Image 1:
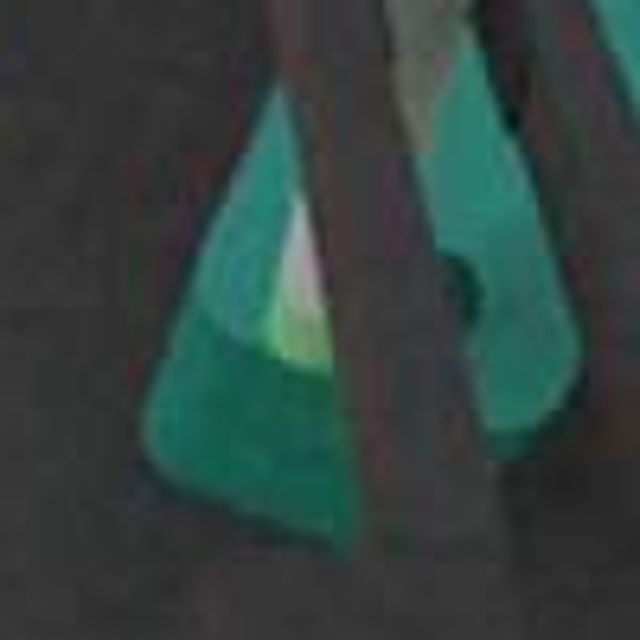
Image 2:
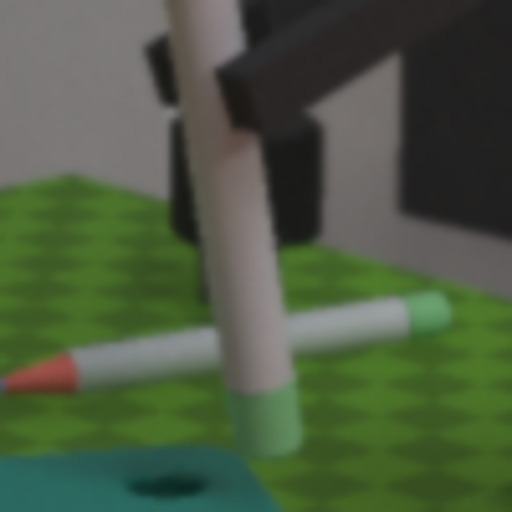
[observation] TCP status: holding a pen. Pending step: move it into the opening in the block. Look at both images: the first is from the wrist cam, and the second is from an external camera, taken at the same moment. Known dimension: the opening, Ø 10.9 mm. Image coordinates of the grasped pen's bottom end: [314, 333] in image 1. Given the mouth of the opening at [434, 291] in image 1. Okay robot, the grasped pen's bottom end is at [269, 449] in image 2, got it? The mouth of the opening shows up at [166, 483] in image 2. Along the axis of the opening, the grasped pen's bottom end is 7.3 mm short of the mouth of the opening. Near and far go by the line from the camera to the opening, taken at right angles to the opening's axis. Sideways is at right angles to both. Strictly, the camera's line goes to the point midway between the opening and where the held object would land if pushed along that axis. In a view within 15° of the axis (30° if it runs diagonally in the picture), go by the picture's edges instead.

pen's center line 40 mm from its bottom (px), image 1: [388, 80]
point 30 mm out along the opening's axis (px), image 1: [508, 168]
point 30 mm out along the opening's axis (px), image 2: [166, 275]
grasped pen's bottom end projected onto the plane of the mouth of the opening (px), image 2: [269, 500]
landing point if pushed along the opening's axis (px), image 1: [301, 358]
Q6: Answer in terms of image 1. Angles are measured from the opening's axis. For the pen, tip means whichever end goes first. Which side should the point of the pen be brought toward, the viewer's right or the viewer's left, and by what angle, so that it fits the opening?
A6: The viewer's left, 6°
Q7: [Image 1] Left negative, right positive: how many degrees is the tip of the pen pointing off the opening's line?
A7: 6°
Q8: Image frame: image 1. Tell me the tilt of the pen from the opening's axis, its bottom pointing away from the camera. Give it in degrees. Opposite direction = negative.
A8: -9
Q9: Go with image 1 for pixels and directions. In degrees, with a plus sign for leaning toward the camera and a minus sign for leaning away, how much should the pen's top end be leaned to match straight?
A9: +9°
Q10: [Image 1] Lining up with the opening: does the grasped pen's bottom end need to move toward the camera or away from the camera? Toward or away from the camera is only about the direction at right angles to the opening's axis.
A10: away
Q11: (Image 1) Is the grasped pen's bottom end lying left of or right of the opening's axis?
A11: left
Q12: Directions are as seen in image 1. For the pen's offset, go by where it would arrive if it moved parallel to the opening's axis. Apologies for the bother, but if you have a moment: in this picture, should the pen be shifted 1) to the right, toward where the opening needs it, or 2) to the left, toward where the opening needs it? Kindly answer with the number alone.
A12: 1
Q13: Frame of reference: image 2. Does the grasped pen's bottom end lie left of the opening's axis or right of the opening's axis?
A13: right
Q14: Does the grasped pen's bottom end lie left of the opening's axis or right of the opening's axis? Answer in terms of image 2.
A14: right
